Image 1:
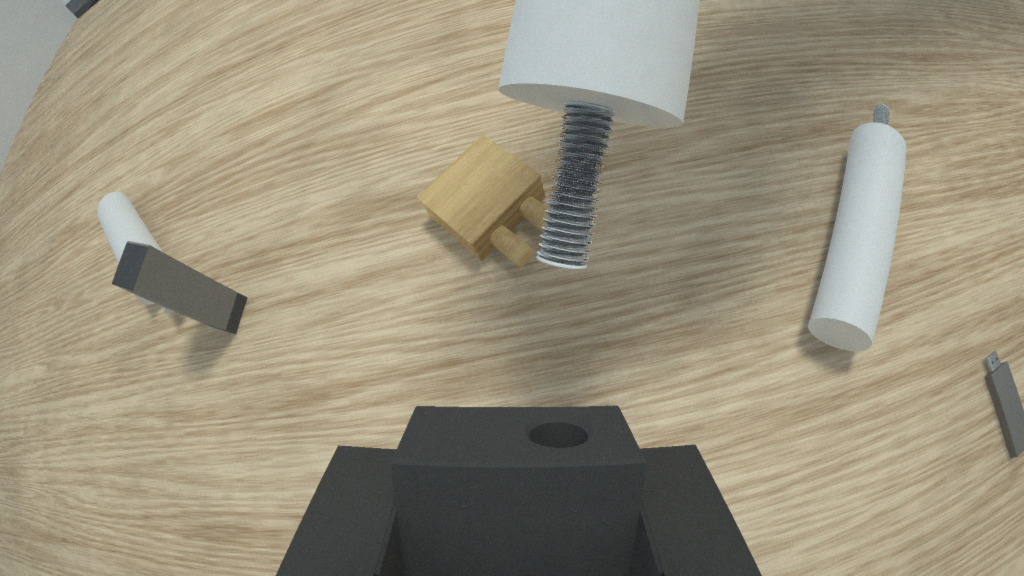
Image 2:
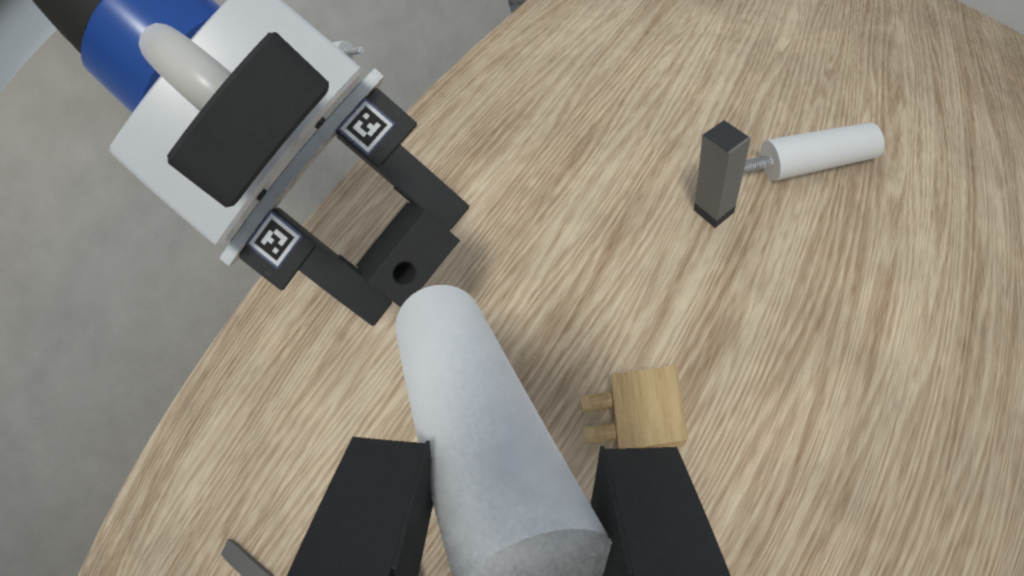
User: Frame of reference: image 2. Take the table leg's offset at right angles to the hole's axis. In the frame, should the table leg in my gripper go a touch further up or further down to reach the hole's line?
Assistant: up
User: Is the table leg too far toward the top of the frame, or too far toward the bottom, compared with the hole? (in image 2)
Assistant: Too far toward the bottom
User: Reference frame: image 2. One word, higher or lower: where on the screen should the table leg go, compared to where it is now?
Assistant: higher
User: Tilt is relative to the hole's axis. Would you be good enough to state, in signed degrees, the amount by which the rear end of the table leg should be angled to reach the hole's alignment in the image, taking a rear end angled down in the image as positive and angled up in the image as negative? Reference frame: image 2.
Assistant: -4°
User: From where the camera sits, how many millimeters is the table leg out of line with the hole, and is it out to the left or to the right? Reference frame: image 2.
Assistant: 2.0 mm, to the right
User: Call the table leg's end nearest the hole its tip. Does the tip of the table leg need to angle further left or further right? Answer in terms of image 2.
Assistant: Further left
